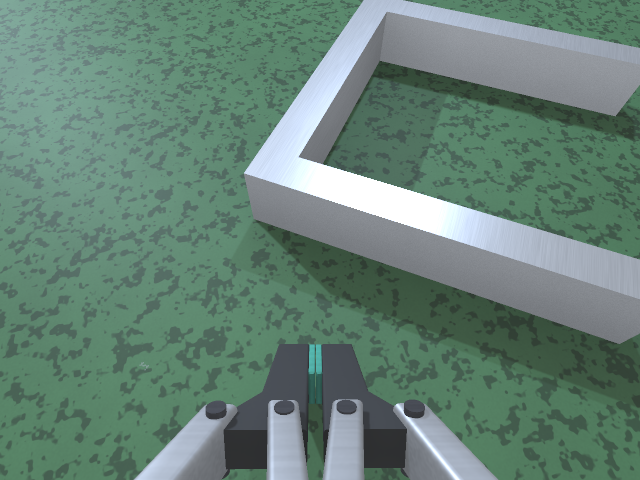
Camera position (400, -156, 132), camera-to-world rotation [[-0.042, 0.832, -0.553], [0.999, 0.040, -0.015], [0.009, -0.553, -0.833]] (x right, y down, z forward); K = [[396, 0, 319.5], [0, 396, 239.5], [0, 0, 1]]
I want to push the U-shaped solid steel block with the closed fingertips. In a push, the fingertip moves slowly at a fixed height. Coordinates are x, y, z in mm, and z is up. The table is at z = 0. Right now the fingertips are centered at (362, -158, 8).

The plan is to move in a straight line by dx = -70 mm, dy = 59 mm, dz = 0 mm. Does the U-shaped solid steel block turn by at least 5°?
Yes.

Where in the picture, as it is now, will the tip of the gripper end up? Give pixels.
(467, 193)
